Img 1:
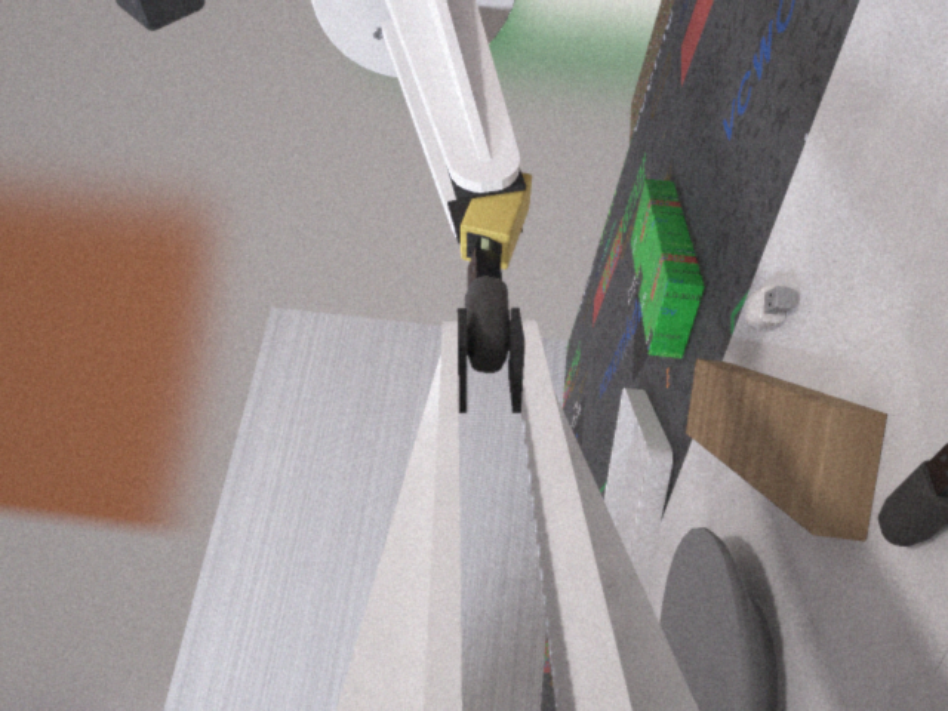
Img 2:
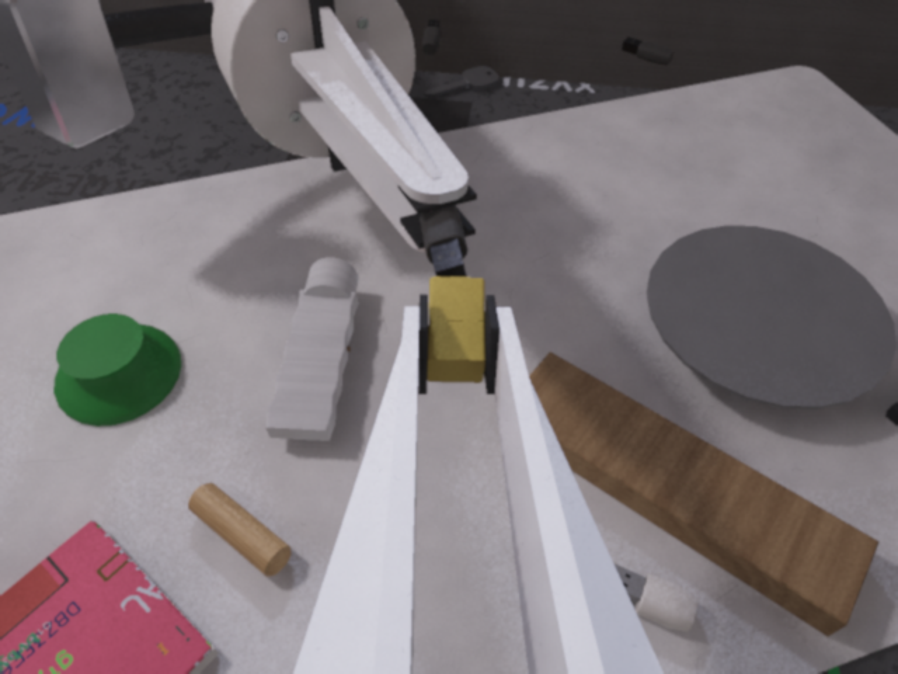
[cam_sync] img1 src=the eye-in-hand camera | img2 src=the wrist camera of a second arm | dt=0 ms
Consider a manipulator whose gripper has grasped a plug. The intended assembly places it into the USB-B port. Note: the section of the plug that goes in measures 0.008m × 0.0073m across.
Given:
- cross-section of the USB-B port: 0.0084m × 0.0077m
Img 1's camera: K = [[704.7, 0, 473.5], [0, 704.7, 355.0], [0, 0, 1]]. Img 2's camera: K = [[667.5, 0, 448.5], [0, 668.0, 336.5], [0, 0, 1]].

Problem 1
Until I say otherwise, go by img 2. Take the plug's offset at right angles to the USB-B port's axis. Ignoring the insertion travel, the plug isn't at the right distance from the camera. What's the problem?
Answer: It's too far from the camera.

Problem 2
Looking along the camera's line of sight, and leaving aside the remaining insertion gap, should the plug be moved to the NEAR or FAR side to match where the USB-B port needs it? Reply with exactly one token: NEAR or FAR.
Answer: NEAR

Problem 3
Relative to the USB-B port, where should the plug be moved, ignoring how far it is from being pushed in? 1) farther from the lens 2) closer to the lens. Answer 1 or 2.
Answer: 2

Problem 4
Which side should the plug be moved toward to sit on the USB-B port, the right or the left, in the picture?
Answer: right

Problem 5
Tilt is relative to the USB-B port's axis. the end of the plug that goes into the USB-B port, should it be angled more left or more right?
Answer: left

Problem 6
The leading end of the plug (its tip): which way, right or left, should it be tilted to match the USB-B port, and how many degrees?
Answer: Left, 8°

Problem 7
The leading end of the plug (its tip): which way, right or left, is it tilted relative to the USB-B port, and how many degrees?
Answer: Right, 8°

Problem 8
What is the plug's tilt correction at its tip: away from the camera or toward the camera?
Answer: The tip needs 18° away from the camera.
